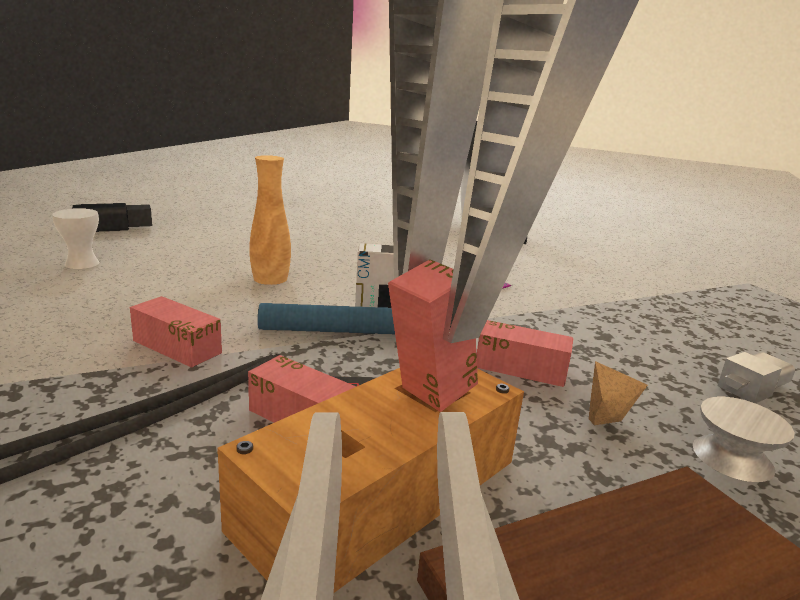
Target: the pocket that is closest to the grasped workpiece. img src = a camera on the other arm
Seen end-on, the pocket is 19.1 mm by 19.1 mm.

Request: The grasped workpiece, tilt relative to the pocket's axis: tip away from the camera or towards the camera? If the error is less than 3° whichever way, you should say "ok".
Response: Away
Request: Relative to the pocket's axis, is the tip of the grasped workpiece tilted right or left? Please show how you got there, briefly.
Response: Tip at (440, 387)
30 mm back along its center line: (433, 314)
If it were straight, that would be at (449, 306)
The difference has a component of 15.1 px left
At about 3.16 px/mm, that's 15.1 / 3.16 = 4.8 mm
Its back end leans asin(4.8 / 30) = 9° that way, so its tip points right
=> Right
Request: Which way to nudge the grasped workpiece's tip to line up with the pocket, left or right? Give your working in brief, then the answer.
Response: Tip at (440, 387), pocket at (432, 390)
Gap along the axis ≈ 3.8 mm
Pushed straight in, it lands at (439, 396)
Its miss has a component of 7.1 px right
Scale that way ≈ 2.9 px/mm
Offset = 7.1 / 2.9 = 2.4 mm
=> Left
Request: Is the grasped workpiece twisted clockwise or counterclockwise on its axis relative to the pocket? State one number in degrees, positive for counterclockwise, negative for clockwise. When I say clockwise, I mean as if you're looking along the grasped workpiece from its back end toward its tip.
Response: -4
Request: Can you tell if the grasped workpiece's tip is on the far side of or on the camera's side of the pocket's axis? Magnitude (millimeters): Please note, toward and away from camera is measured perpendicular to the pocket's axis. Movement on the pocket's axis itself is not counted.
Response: 3.4 mm to the camera's side
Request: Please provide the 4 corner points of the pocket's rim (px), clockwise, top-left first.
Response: (394, 388), (430, 371), (471, 392), (435, 412)
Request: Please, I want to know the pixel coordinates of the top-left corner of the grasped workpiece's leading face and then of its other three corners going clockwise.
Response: (405, 388), (439, 364), (475, 385), (440, 411)
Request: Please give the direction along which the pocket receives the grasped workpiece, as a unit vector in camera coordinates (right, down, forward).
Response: [-0.07, 0.93, 0.37]
